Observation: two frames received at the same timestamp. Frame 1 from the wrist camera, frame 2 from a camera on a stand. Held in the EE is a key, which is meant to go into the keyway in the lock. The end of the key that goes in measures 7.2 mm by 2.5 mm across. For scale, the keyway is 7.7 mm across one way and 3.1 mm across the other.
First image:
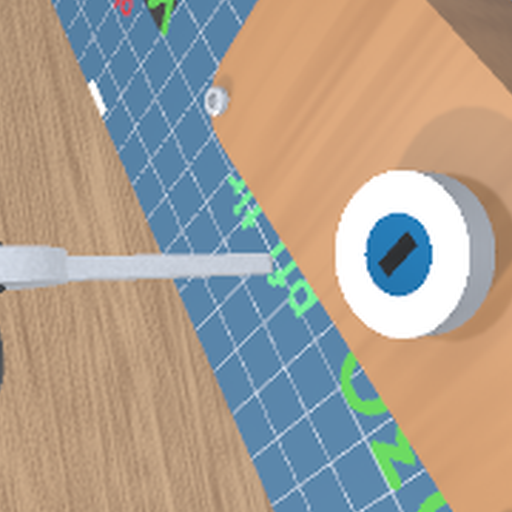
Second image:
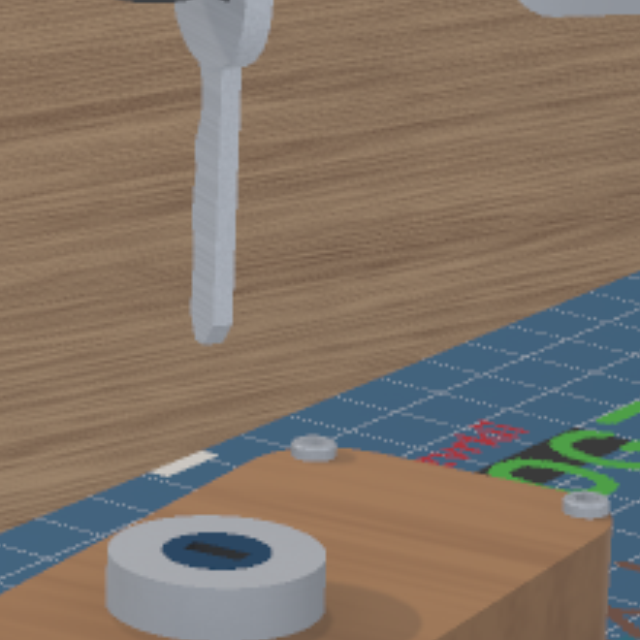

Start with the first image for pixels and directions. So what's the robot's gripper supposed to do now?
Roll the key 36 degrees counterclockwise, as seen from its tail end. Move the key 1.0 mm up in the image and 2.5 mm towards the camera. Then push it straight in.
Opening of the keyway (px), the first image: x=397, y=254
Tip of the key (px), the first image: x=267, y=264
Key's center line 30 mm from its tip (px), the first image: x=80, y=269
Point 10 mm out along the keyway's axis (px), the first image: x=354, y=255
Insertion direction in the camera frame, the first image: [0.76, -0.01, 0.65]
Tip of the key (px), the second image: x=208, y=341
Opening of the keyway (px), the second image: x=217, y=551
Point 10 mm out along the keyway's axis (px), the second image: x=219, y=471
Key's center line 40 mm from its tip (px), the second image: x=220, y=10
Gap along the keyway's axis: 25.3 mm
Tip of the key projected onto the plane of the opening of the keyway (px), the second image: x=201, y=545
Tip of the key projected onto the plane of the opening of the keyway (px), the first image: x=384, y=261
